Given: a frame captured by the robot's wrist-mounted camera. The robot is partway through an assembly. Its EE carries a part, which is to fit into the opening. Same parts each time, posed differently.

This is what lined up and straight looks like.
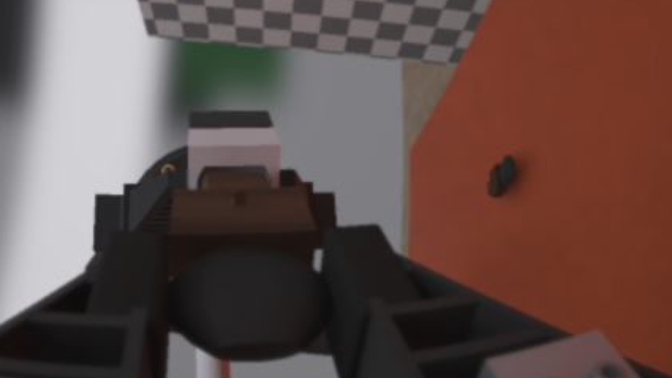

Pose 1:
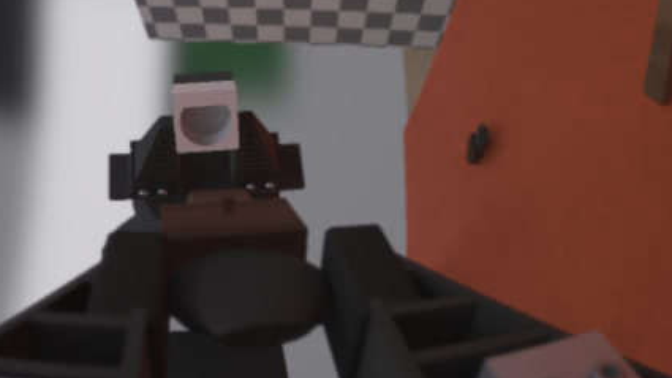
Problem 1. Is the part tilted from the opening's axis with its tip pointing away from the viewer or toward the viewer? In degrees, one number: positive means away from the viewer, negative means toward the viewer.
8
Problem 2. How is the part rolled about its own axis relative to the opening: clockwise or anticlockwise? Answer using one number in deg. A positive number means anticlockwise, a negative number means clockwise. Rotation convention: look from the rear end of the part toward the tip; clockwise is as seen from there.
-3
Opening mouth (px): (206, 121)

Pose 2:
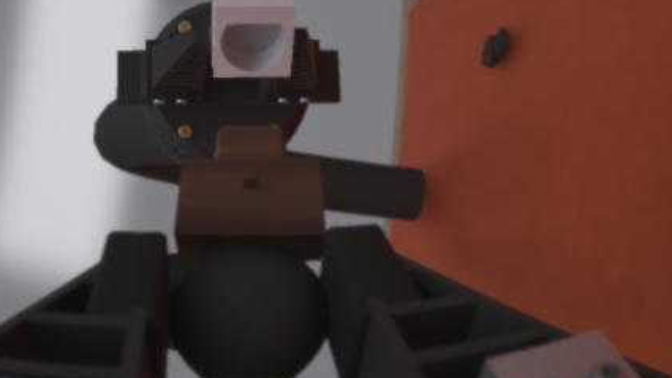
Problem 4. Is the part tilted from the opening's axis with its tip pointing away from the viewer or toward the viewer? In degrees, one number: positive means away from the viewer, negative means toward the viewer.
-9
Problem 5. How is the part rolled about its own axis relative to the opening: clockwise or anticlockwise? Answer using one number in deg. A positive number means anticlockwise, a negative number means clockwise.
3
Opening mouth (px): (253, 42)

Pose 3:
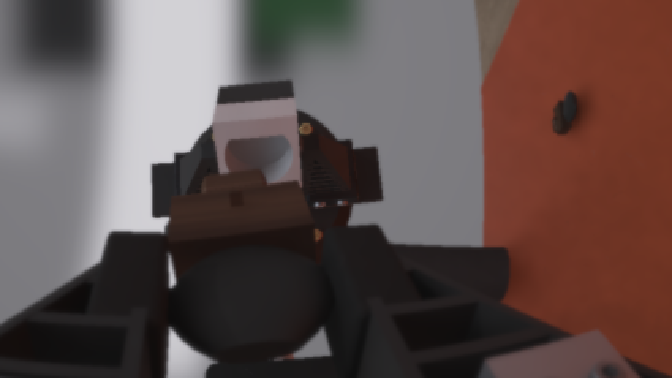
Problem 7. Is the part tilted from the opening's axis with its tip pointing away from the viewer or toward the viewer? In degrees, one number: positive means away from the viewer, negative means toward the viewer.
6
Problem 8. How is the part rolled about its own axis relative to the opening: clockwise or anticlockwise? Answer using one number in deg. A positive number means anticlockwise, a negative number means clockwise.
0
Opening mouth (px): (258, 156)

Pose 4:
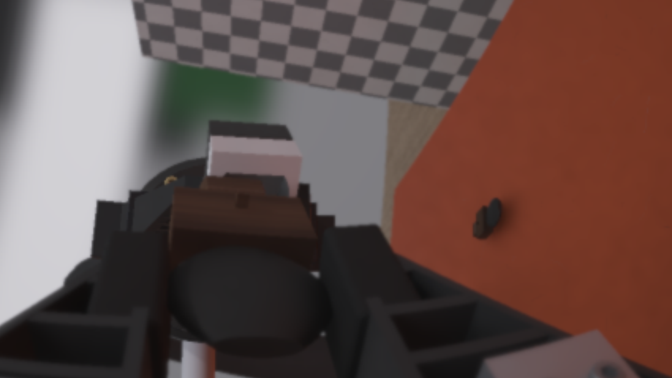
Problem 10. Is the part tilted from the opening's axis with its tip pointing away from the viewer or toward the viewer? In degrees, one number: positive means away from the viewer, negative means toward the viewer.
0
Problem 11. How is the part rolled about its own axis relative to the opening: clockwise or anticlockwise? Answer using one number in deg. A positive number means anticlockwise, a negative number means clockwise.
-3
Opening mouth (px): (252, 195)

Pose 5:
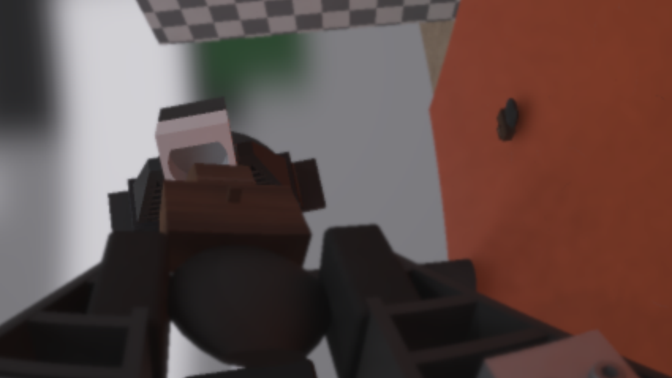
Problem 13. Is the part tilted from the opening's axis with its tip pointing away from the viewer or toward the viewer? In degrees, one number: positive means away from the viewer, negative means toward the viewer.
-4
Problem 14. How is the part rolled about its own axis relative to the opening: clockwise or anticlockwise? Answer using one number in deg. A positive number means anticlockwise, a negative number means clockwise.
-18
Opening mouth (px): (198, 162)

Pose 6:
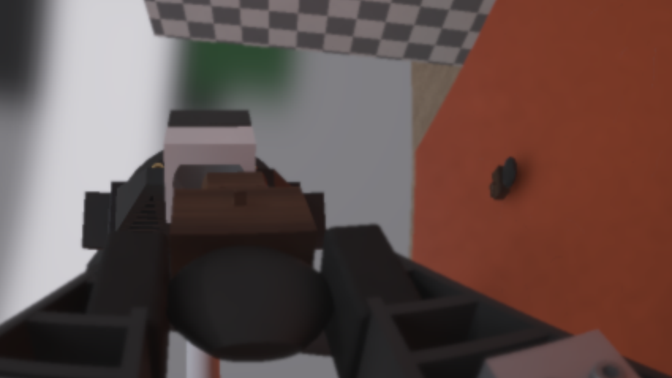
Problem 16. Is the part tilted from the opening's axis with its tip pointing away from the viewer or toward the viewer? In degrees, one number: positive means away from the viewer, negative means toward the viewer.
0
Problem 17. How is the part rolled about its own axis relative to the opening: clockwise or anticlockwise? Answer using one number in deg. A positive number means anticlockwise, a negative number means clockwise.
0
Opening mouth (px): (209, 185)

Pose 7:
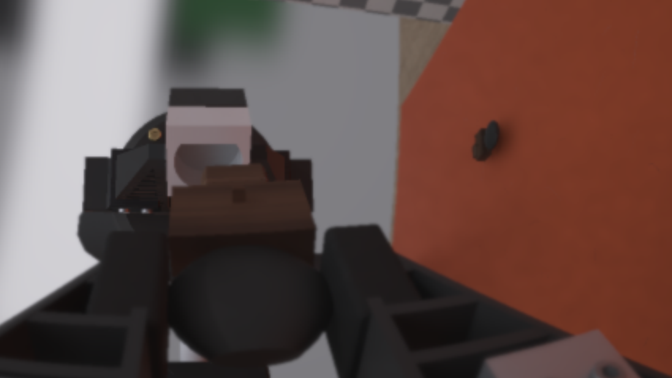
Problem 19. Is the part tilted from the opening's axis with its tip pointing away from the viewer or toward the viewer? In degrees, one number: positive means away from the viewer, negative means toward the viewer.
2
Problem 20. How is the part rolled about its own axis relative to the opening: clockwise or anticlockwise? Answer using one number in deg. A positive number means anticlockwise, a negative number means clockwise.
3
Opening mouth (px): (208, 162)
